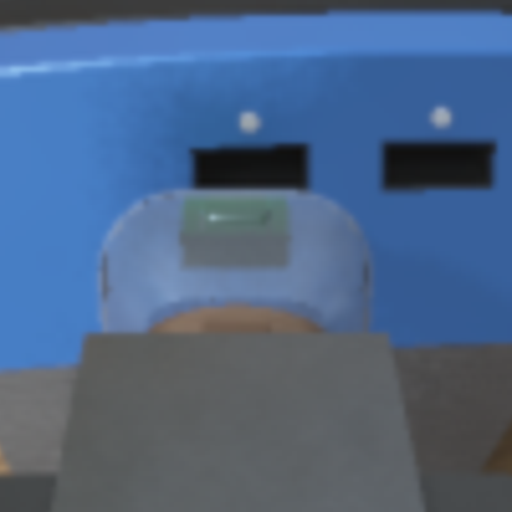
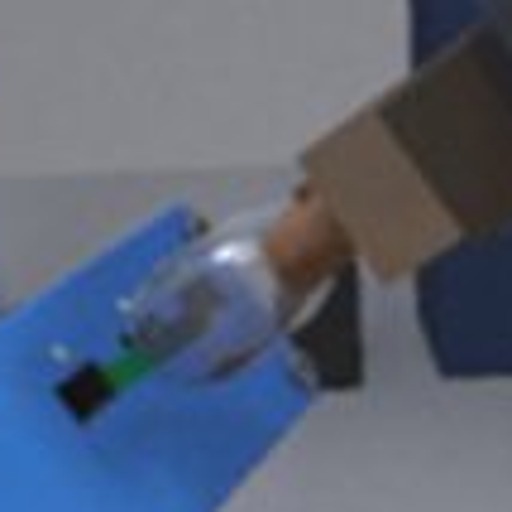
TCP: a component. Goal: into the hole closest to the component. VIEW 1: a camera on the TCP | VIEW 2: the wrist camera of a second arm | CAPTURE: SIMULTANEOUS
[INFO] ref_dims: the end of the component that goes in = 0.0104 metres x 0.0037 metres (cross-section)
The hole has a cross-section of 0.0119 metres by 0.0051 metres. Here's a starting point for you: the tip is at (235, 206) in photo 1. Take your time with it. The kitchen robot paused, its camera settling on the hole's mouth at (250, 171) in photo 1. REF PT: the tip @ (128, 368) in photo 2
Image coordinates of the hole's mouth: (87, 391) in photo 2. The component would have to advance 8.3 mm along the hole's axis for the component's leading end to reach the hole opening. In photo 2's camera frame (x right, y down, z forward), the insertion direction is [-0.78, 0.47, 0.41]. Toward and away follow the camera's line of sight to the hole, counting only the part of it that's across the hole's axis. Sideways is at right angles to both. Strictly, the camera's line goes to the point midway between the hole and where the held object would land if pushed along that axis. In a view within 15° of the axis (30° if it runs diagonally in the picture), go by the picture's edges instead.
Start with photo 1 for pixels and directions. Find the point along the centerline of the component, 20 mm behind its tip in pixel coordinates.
(235, 297)

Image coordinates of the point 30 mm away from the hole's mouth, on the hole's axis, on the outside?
(275, 297)

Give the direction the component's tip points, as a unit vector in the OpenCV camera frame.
[0.00, -0.65, 0.76]

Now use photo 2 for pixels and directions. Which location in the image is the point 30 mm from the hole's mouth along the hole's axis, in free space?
(256, 269)

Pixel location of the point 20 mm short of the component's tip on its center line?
(240, 290)

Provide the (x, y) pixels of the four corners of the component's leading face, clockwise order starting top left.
(102, 369), (137, 344), (153, 366), (118, 392)

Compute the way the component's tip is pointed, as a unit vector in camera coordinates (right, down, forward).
[-0.77, 0.44, 0.46]

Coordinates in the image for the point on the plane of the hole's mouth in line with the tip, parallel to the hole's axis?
(82, 400)

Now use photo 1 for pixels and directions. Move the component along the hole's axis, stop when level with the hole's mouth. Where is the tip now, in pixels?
(230, 176)

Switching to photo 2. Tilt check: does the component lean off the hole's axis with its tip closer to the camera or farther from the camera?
farther

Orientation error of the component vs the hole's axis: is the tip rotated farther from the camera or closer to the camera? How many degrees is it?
3.4° farther

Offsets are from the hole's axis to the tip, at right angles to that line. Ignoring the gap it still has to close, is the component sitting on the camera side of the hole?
Yes

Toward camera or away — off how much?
2.2 mm toward the camera.

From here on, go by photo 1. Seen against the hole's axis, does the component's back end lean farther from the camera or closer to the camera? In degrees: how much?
0.2° farther

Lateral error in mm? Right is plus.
-2.3 mm

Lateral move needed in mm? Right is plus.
2.3 mm
